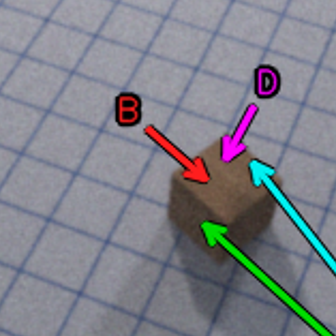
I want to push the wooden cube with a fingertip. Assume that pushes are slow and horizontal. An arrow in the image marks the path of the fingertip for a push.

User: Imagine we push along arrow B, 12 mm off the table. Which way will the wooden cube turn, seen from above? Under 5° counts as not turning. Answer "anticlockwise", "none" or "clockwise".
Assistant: none
